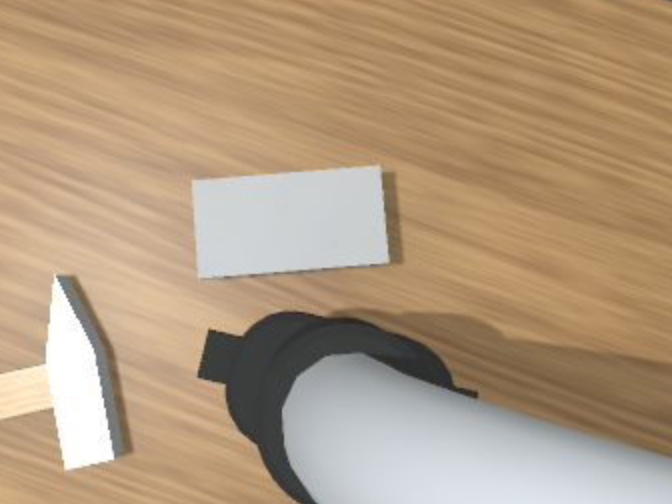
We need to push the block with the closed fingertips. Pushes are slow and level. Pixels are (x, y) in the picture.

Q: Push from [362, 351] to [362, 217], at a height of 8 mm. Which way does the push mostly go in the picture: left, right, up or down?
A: up

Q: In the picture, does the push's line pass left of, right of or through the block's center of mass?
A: Right of it

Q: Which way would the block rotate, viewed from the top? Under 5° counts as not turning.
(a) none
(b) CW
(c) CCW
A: c
